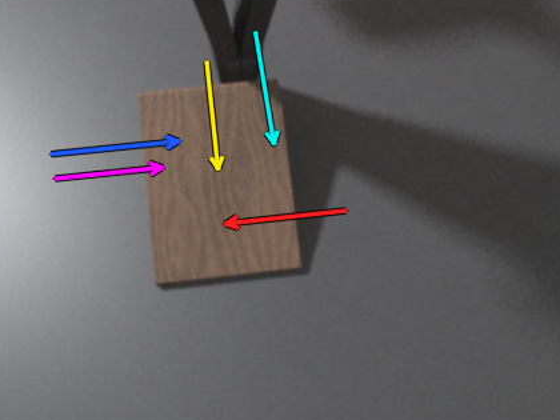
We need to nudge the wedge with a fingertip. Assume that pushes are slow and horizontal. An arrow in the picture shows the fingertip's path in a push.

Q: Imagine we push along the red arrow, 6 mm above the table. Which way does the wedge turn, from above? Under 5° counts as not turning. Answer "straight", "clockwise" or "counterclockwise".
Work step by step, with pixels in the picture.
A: The push goes from (345, 210) to (226, 223).
In the picture, it goes mostly left.
The center of mass is at (217, 164). Projected to the push's height, it's at (217, 169).
The push's line passes below the center of mass.
Pushing left, below the center of mass, turns it clockwise.
Answer: clockwise
